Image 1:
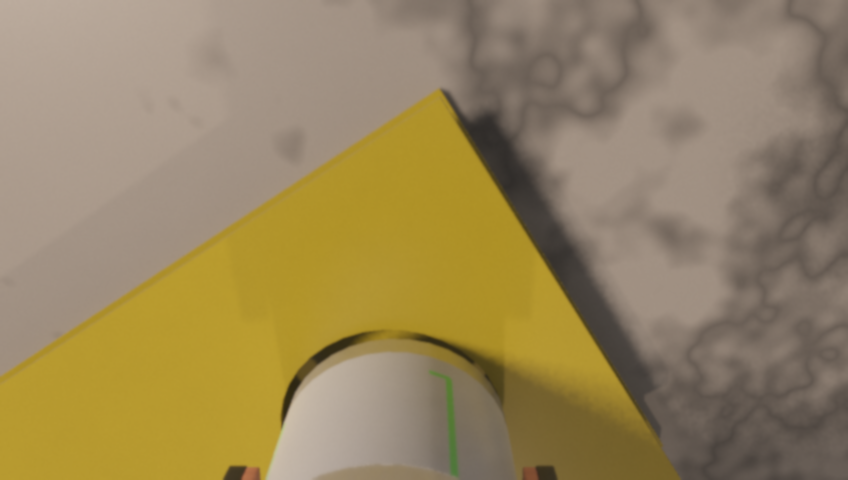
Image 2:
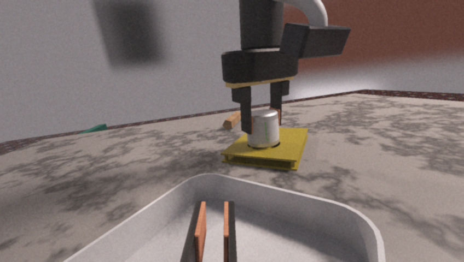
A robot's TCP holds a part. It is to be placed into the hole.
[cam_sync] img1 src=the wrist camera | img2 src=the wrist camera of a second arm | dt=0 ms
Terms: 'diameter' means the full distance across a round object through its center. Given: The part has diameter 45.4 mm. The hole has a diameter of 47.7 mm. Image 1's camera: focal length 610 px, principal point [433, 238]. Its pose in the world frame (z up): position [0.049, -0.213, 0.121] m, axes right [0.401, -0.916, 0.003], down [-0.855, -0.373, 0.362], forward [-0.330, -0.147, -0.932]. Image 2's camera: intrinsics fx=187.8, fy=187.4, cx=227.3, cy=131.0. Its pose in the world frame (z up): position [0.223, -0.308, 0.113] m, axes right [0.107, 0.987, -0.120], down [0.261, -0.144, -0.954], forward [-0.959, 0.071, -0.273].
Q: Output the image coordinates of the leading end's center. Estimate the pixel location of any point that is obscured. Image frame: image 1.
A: [397, 427]

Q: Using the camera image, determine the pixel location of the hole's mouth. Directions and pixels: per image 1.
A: [392, 427]

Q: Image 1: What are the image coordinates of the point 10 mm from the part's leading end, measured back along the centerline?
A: [395, 461]

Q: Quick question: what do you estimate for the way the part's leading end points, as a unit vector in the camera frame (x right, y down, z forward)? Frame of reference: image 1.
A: [-0.01, -0.36, 0.93]

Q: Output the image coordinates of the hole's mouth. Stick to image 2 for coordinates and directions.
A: [263, 143]

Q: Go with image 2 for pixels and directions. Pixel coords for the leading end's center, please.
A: [263, 142]

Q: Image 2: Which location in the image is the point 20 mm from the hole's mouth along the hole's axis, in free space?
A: [262, 130]

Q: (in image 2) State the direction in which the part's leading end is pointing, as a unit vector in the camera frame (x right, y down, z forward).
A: [0.13, 0.95, 0.28]

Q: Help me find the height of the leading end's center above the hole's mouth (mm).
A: 1.7 mm

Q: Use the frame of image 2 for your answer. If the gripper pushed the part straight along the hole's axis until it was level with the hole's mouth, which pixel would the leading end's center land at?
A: [263, 143]

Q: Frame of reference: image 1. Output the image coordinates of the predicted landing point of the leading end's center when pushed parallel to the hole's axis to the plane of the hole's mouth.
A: [397, 422]

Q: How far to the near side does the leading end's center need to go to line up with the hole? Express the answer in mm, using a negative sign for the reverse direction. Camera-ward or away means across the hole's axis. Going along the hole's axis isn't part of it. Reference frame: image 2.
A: -1.7

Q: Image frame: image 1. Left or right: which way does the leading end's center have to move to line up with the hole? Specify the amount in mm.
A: Left, 1.1 mm
